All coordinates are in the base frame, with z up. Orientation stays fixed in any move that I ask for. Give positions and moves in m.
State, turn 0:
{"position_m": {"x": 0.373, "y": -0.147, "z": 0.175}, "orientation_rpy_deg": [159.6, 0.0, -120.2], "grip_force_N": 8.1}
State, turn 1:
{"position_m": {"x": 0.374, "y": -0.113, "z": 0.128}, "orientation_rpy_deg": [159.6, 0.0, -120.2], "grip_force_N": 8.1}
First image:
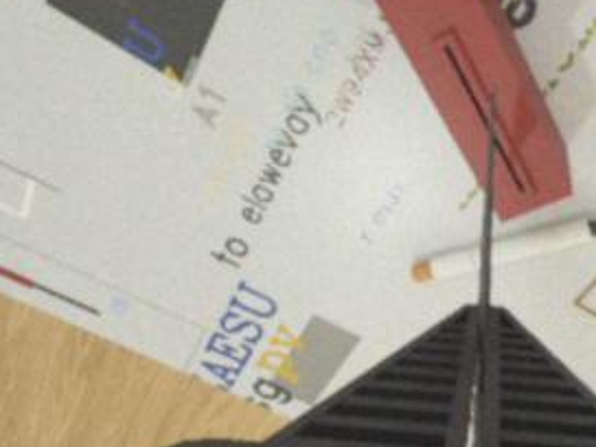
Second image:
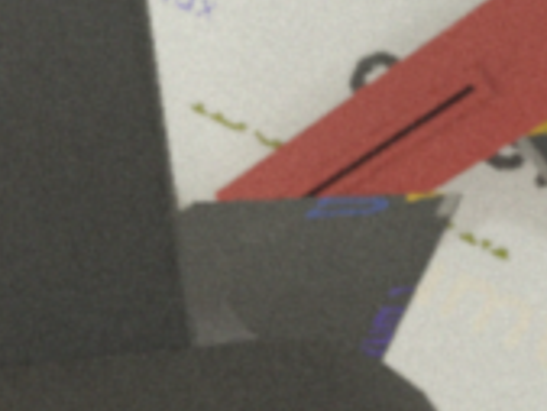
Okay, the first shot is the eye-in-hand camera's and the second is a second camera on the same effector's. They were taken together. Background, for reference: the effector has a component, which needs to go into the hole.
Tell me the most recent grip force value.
8.1 N

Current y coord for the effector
-0.113

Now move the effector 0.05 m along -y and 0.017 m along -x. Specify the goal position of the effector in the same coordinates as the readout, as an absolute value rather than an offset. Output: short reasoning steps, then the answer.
Now at {"x": 0.374, "y": -0.113, "z": 0.128}
Move by {"x": -0.017, "y": -0.050, "z": 0.000}
x: 0.374 - 0.017 = 0.357
y: -0.113 - 0.050 = -0.163
z: 0.128 + 0.000 = 0.128
Answer: {"x": 0.357, "y": -0.163, "z": 0.128}
